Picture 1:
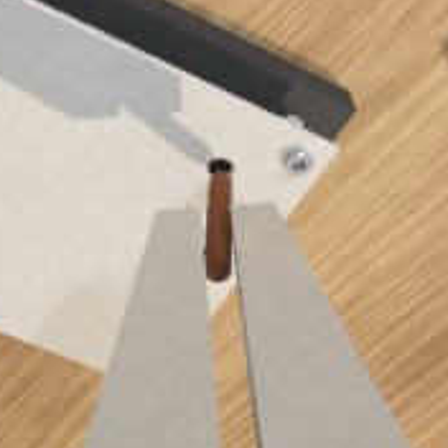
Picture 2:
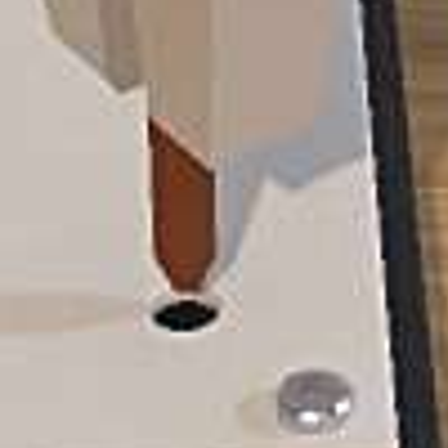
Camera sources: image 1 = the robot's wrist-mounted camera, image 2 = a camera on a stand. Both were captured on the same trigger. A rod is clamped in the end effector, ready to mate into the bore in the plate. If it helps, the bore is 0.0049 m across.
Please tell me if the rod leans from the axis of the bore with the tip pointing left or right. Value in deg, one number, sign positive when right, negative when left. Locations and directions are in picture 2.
-1
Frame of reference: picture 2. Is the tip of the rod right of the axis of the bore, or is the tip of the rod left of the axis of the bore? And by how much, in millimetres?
0 mm
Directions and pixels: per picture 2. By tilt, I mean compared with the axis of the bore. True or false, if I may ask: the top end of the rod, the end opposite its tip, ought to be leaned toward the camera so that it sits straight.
True
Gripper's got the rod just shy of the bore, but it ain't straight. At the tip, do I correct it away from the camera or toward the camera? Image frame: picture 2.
Away
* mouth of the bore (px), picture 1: [220, 170]
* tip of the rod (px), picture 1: [221, 175]
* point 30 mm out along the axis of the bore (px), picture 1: [233, 286]
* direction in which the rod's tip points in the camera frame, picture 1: [0.07, -0.38, 0.92]
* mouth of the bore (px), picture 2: [184, 305]
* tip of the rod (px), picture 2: [186, 285]
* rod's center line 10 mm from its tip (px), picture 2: [181, 163]
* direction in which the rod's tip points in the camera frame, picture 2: [0.01, 0.88, 0.48]
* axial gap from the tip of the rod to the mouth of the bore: 2 mm
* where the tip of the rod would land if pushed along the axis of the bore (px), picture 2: [187, 305]
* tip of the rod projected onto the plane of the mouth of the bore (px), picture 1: [220, 169]
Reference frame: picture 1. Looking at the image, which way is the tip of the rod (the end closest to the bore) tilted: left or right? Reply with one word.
right
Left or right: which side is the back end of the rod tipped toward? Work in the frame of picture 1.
Left
